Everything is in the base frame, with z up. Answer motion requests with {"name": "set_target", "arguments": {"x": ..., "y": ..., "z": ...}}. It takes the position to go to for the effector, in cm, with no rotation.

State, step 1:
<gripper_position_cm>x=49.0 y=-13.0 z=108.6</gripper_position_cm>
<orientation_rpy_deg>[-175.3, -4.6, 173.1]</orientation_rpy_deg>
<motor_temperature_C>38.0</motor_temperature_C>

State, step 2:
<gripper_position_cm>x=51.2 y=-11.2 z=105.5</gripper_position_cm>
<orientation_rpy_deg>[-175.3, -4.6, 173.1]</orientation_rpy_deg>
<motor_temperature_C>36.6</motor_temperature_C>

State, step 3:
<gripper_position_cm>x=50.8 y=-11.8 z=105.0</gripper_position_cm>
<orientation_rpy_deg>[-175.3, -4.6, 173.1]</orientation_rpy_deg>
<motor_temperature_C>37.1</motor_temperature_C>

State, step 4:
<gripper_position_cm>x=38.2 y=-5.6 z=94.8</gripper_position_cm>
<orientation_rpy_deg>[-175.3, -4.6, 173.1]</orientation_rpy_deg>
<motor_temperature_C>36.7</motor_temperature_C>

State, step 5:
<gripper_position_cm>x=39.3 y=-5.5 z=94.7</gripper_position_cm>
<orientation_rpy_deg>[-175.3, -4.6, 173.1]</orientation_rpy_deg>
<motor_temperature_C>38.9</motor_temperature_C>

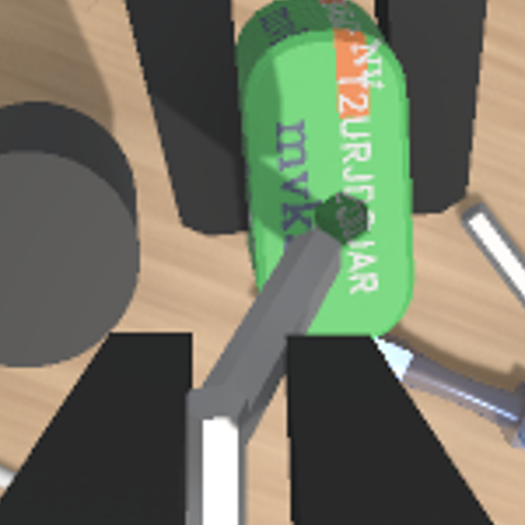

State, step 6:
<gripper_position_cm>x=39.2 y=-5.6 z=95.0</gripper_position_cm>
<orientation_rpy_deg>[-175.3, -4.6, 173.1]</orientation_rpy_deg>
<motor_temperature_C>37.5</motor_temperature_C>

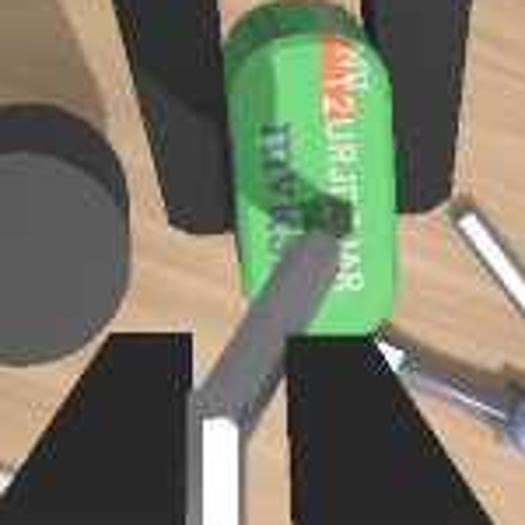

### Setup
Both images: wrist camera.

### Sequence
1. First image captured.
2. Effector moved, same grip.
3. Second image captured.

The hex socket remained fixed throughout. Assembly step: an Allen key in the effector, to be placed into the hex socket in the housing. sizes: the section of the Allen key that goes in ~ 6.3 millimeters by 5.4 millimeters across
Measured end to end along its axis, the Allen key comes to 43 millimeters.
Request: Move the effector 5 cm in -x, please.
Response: {"name": "set_target", "arguments": {"x": 34.2, "y": -5.6, "z": 95.0}}

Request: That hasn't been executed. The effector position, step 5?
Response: x=39.3 y=-5.5 z=94.7

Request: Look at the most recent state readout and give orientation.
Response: [-175.3, -4.6, 173.1]
